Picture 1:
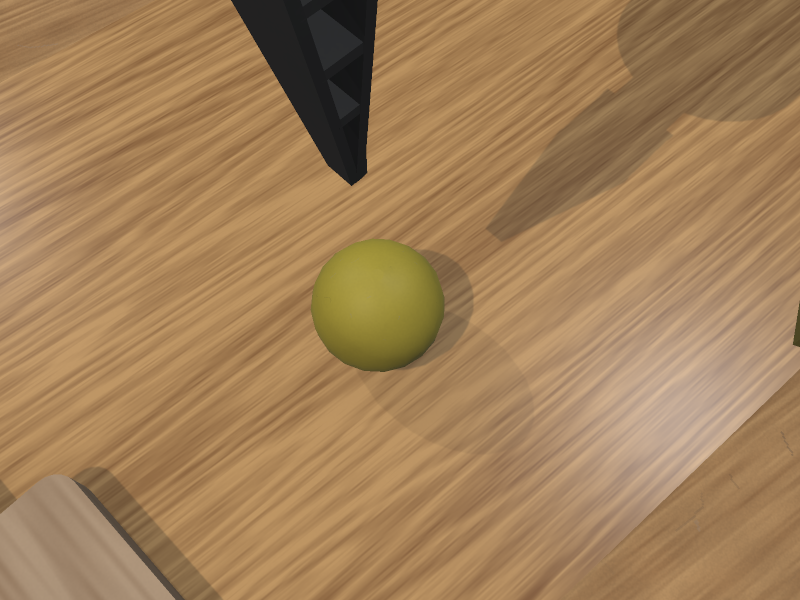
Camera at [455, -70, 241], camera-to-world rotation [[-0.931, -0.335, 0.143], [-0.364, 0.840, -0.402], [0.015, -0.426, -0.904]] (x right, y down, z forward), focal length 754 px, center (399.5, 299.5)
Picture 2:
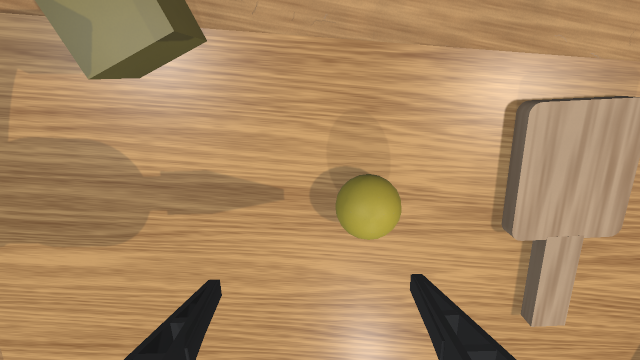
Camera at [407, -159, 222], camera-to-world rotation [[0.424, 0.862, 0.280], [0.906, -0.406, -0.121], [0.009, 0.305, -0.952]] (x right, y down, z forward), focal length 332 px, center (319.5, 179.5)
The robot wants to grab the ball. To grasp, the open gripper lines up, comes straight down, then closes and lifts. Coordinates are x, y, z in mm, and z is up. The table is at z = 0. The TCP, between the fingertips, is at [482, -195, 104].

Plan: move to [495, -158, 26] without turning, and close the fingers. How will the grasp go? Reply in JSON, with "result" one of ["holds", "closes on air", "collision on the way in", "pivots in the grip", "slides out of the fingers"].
{"result": "holds"}
